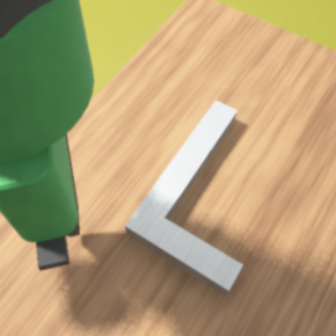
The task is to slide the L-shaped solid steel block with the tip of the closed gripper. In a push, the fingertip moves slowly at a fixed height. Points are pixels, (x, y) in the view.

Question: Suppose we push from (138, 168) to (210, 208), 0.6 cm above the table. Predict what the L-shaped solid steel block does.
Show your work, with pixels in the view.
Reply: In the view, it goes mostly right.
The center of mass is at (187, 194).
The push's line passes through the center of mass.
Pushing right, through the center of mass, slides it with almost no turn.
Answer: It slides along with almost no turn.
